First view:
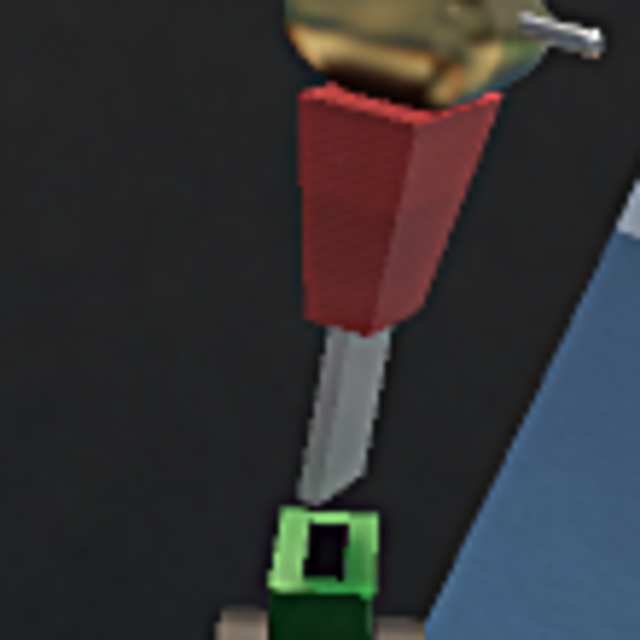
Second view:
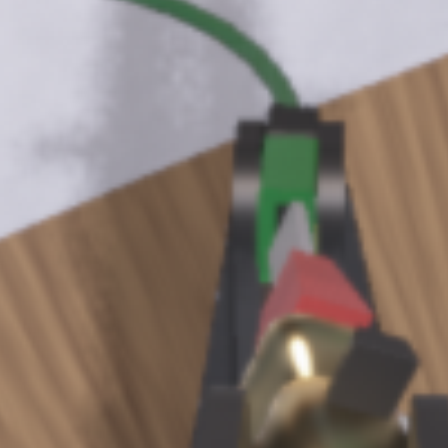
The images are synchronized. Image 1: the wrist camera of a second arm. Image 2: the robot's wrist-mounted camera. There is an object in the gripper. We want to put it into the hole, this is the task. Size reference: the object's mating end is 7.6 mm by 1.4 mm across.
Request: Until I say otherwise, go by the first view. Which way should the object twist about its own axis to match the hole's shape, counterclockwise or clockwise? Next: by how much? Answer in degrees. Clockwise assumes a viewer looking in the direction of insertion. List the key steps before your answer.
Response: Across its leading end, its midline runs from [321, 483] to [340, 490]
Matched to the hole, that would run from [320, 484] to [341, 488]
So it's rolled about 21° clockwise
So: Counterclockwise, 21°
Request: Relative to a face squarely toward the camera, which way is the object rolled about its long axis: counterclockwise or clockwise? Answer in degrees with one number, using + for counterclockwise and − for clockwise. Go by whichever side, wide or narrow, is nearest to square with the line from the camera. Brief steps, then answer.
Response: Across its leading end, its midline runs from [321, 483] to [340, 490]
Square to the camera, that would run from [320, 484] to [341, 488]
So it's rolled about 20° clockwise
So: -20
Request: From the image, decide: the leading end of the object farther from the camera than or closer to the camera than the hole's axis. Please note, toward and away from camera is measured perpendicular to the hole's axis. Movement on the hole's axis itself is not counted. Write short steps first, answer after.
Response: The first view: leading end at [330, 486], hole at [326, 550]
The second view: leading end at [285, 228], hole at [286, 237]
Let g be the gap along the axis, d the offset away from the first view's camera, and s the offset to the right in the first view
s ≈ 0.1 mm
In the first view it looks 4.2 mm out along the axis: 0.91 g + 0.41 d = 4.2
In the second view it looks -0.9 mm out along the axis: 0.51 g - 0.86 d - 0.07 s = -0.9
Solving: g = 3.3 mm, d = 3.0 mm
So: Farther
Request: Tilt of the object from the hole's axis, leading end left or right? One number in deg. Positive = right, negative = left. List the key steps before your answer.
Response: Leading end at [330, 486]
30 mm back along its center line: [414, 42]
If it were straight, that would be at [351, 34]
The difference has a component of 62.8 px right
At about 16.52 px/mm, that's 62.8 / 16.52 = 3.8 mm
Its tail end leans asin(3.8 / 30) = 7° that way, so its leading end points left
So: -7
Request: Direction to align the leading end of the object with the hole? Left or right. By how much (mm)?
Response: Left, 0.1 mm
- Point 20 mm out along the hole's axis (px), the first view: [341, 254]
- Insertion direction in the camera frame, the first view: [-0.01, 0.86, 0.51]
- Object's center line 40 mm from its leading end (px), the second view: [322, 446]
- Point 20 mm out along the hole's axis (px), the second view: [279, 333]
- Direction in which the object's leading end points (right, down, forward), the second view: [-0.04, -0.67, 0.74]
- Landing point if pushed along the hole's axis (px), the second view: [287, 214]
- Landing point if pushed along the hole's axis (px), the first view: [328, 531]
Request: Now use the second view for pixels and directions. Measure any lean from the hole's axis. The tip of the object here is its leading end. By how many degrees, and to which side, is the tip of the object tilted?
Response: 7° to the left
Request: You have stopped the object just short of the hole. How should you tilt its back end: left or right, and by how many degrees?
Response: Left, 7°
